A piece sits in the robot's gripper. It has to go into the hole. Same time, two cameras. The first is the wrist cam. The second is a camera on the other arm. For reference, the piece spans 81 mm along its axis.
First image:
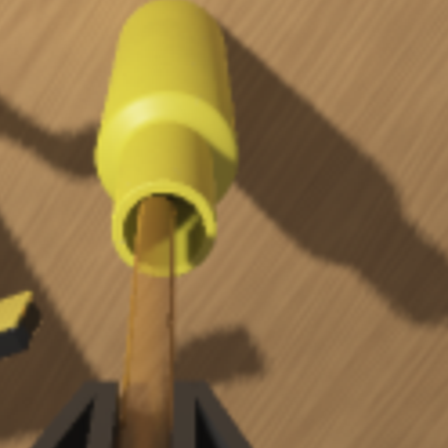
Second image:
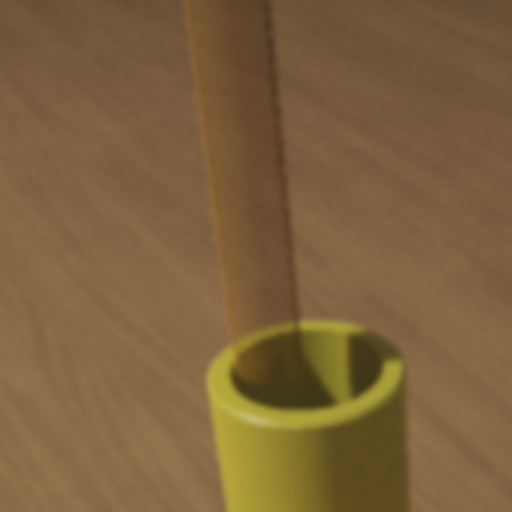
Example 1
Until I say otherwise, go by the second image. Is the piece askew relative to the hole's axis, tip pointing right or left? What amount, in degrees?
0.1° left
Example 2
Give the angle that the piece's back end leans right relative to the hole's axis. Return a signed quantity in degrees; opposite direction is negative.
0.1
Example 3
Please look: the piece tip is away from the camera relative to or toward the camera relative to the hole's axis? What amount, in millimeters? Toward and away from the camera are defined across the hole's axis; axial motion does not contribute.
1.1 mm away
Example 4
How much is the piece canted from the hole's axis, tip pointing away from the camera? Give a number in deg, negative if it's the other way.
-0.1
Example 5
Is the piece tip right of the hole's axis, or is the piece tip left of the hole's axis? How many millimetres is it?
3.7 mm left
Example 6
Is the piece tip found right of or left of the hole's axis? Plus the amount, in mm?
3.7 mm left
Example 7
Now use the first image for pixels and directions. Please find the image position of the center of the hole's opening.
(164,230)
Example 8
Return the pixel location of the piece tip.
(157,213)
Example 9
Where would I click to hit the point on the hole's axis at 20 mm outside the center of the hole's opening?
(161,284)
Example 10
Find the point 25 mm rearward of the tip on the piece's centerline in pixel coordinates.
(153,280)
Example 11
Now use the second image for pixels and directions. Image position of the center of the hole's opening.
(306,368)
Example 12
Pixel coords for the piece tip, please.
(269,364)
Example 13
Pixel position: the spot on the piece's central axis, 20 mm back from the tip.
(247,175)
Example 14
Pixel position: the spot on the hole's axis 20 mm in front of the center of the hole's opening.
(289,178)
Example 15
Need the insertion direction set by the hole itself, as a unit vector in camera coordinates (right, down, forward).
[0.02, 0.79, 0.61]
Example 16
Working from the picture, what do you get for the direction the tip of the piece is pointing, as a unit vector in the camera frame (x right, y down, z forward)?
[0.01, 0.80, 0.61]
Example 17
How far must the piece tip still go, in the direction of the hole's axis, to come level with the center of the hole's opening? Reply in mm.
0.2 mm
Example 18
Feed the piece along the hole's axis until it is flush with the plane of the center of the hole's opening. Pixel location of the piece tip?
(269,365)
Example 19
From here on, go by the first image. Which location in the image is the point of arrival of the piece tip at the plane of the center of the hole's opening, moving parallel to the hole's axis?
(157,212)
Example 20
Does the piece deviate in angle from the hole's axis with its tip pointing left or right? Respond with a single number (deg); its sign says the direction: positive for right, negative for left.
-0.2
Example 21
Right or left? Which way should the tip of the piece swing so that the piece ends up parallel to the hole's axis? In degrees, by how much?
0.2° right
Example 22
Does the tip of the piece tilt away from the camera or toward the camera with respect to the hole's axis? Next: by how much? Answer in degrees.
0.0°
